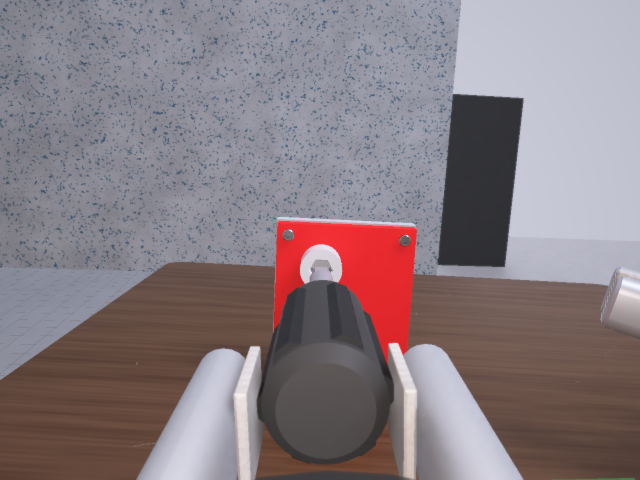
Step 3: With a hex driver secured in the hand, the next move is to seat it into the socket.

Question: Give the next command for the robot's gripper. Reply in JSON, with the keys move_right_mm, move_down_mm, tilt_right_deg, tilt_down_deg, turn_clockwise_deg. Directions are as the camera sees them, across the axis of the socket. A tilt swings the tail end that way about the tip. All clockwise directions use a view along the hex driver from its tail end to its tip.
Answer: {"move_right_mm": 0.0, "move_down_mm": 2.0, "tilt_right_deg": 0, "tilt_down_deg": 2, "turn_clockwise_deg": 4}
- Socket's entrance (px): (321, 270)
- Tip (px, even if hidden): (321, 276)
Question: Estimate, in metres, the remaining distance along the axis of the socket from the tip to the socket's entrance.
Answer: Hard to tell from nearly end-on: roughly 0.015 to 0.040 m. A look from the side would settle it.
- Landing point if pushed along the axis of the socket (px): (321, 266)
